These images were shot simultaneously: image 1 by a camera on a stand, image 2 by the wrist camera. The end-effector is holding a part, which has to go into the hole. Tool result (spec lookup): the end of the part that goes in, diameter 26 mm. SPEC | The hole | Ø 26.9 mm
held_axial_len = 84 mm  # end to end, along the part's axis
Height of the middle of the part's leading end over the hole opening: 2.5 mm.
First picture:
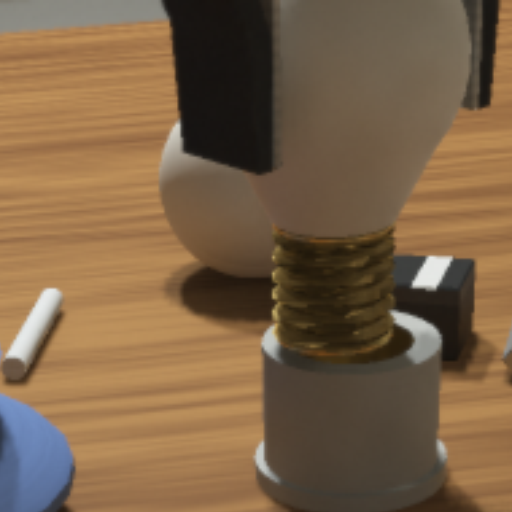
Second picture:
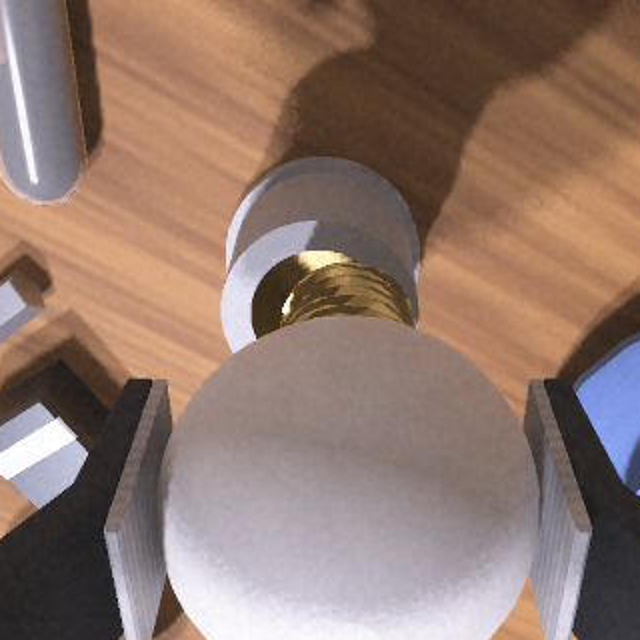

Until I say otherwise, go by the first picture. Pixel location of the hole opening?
(351, 339)
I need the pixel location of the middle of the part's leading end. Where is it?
(333, 336)
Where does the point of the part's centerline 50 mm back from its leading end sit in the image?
(333, 97)
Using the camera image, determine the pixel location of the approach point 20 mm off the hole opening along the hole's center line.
(351, 249)
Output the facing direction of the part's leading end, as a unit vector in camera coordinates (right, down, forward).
[0.04, 0.85, 0.52]
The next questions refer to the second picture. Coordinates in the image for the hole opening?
(320, 316)
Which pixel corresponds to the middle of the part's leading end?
(348, 322)
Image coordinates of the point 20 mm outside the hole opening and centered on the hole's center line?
(317, 367)
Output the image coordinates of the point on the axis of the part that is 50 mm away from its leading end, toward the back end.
(348, 475)
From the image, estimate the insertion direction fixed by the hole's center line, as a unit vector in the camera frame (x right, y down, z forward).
[0.00, -0.59, 0.81]
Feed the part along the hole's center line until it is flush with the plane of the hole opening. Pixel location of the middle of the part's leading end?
(348, 316)
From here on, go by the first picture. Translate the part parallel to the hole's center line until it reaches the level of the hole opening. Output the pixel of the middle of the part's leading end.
(333, 346)
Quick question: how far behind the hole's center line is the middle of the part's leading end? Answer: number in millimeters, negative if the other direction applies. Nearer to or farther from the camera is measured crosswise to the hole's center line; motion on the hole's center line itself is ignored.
-3.9
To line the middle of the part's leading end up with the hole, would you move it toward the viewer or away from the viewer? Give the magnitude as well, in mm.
Away, 3.9 mm
